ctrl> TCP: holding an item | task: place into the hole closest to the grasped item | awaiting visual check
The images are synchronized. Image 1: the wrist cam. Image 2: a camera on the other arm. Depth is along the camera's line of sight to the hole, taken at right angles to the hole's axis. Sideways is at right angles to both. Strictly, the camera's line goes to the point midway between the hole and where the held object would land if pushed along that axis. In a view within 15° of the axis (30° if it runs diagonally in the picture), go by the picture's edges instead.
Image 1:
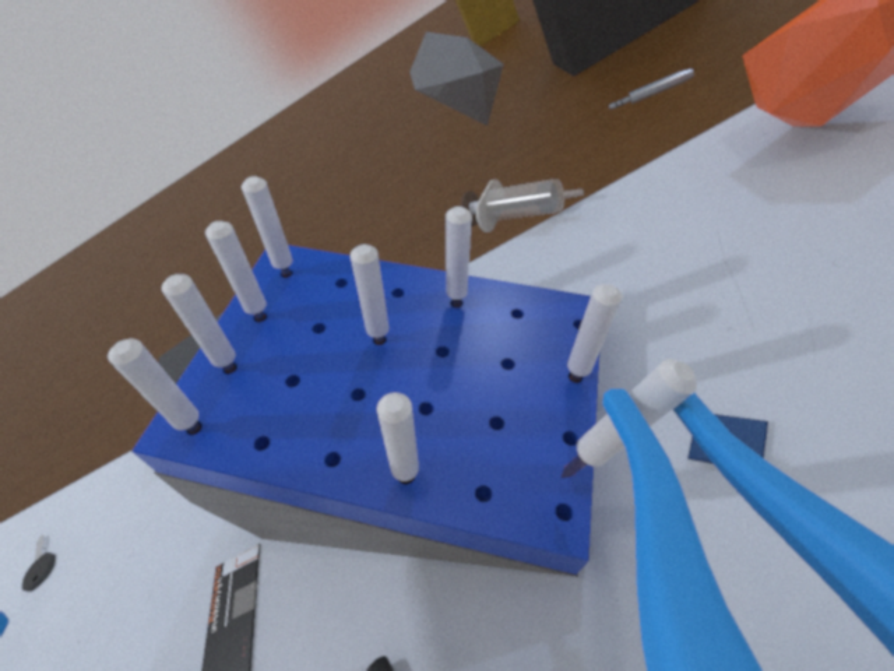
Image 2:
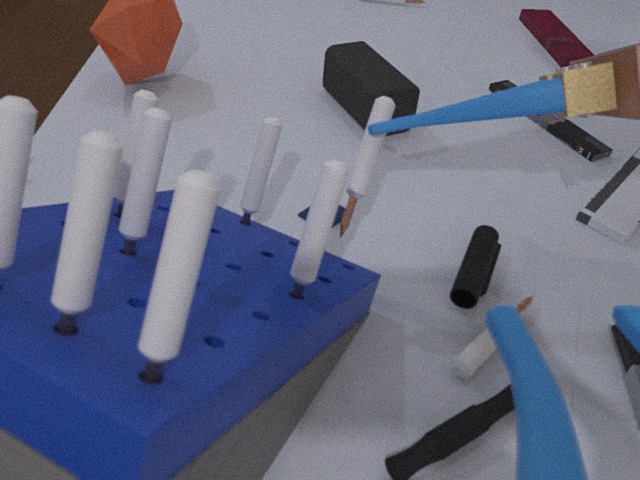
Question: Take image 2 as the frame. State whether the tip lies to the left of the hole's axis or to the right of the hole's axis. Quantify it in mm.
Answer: Left, 6.8 mm
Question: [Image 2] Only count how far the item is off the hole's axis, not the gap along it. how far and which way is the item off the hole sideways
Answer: 6.8 mm left
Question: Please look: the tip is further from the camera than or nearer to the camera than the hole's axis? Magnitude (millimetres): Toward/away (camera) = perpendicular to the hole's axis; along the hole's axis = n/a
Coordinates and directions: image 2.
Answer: Nearer, 1.7 mm
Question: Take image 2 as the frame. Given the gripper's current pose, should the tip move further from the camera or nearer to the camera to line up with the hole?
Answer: Further
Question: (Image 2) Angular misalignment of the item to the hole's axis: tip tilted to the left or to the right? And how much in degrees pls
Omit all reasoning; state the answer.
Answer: 0 deg
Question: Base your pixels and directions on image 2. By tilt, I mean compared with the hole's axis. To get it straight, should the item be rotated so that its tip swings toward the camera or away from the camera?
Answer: Away from the camera
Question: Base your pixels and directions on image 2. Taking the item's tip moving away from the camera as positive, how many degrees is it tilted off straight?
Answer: -14°
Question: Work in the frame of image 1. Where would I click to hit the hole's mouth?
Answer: [564, 512]
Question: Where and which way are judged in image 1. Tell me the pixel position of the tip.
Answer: [561, 477]
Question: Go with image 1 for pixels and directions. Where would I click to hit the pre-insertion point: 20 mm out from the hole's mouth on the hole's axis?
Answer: [577, 489]
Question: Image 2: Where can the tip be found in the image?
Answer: [340, 237]
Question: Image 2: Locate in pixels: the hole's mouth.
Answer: [348, 266]
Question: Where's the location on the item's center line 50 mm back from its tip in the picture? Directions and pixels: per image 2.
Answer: [379, 121]
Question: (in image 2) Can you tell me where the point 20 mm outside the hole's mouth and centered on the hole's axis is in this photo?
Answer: [362, 222]
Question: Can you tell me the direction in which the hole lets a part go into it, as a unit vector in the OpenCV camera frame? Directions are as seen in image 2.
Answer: [-0.29, 0.92, 0.27]
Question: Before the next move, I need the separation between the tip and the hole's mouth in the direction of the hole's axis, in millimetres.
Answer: 11.4 mm
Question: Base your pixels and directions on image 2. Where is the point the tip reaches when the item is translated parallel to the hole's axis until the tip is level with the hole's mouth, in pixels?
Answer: [332, 263]
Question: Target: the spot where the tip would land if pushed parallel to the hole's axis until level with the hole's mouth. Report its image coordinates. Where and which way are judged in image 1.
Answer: [554, 490]
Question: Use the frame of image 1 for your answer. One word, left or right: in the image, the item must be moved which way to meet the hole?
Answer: right
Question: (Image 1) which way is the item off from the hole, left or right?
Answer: left
